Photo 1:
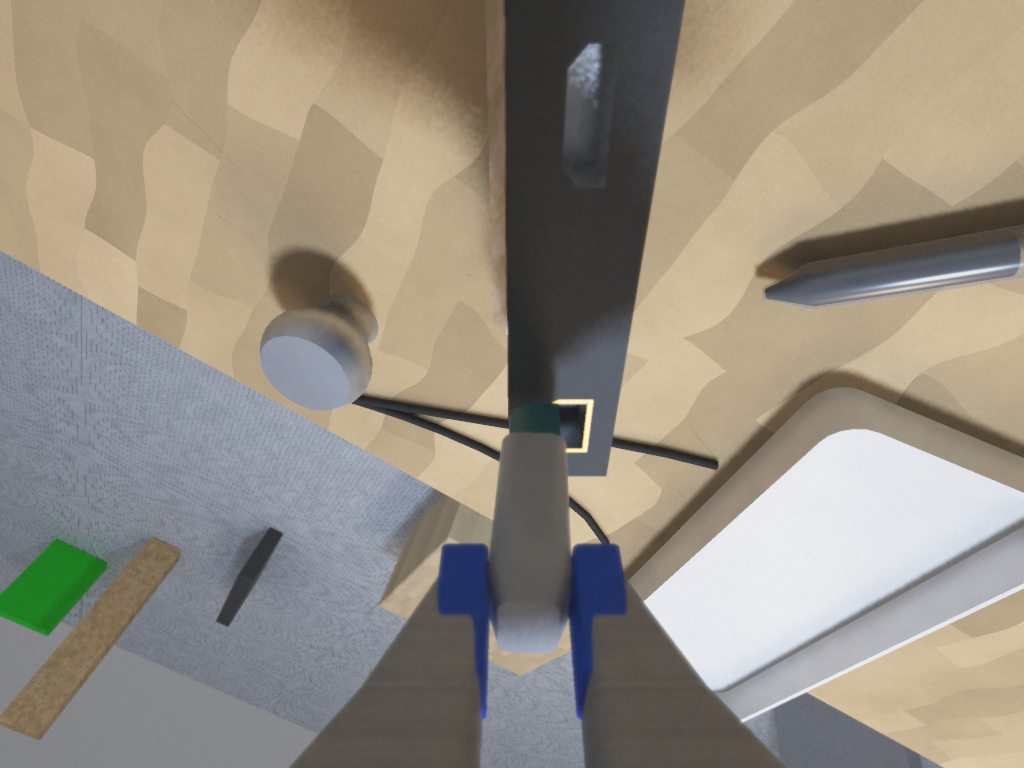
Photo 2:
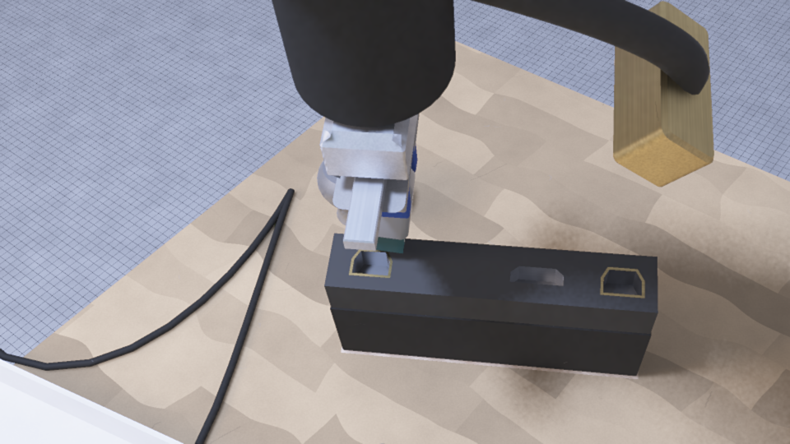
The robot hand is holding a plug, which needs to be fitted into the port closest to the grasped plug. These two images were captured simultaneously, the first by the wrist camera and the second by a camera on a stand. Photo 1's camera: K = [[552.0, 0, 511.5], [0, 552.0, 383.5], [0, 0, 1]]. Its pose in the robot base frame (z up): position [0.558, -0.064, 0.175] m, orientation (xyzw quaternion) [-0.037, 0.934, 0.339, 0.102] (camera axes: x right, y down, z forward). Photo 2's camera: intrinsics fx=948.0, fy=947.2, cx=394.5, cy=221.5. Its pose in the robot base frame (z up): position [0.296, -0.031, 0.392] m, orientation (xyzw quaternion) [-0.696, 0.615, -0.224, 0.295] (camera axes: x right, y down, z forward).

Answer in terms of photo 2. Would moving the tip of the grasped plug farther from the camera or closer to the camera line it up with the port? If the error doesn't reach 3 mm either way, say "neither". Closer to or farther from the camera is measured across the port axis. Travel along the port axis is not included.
Closer
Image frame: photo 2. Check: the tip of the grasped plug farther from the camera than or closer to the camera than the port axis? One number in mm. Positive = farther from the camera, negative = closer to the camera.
5.5
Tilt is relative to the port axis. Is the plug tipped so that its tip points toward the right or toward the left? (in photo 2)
Its tip points toward the left.
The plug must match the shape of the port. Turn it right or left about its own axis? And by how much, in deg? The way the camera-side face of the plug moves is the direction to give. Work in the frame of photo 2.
0°
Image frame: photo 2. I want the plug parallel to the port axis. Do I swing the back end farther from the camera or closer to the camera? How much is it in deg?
Closer, 1°
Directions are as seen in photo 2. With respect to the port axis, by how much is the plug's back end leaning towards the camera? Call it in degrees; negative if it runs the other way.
-1
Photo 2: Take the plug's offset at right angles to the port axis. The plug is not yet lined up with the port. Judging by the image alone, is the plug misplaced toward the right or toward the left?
Toward the right
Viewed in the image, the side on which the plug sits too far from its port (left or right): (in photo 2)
Right
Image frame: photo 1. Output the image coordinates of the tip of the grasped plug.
(534, 429)
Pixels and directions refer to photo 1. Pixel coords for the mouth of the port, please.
(562, 426)
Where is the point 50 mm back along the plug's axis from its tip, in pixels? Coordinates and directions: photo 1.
(528, 616)
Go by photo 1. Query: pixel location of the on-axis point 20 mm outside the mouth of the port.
(569, 488)
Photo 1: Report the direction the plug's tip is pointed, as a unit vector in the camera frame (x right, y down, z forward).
[0.05, -0.55, 0.84]
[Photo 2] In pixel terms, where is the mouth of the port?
(371, 262)
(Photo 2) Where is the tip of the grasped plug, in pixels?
(386, 240)
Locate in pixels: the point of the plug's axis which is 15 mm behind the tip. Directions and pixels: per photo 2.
(387, 222)
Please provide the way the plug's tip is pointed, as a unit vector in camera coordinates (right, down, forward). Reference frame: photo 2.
[-0.04, 0.55, 0.84]
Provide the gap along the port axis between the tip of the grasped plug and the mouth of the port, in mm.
7.3 mm
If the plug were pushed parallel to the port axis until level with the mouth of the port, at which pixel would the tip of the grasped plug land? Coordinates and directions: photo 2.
(388, 248)
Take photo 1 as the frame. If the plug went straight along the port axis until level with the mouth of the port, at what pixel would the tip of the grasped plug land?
(533, 408)
